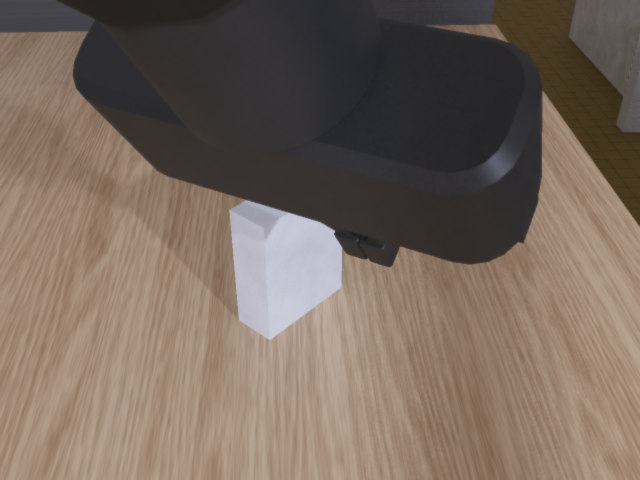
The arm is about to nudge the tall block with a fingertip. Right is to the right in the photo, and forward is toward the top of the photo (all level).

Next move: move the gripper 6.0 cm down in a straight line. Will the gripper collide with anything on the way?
No.
